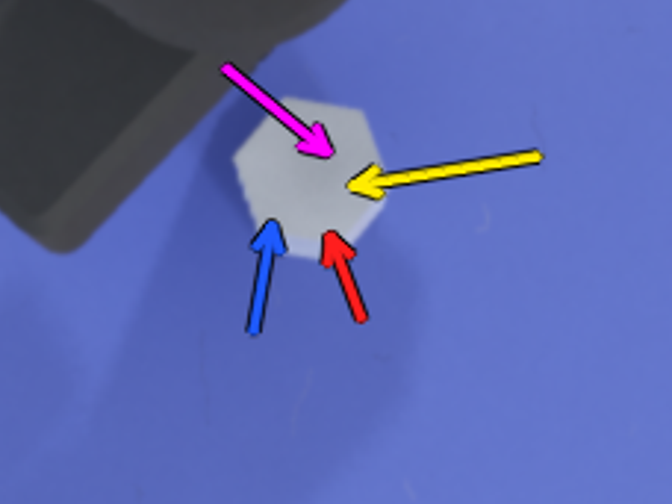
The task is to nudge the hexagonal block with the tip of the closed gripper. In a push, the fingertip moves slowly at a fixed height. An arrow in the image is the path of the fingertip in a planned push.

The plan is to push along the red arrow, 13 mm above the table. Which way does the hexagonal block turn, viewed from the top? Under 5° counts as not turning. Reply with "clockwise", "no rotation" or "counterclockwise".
no rotation
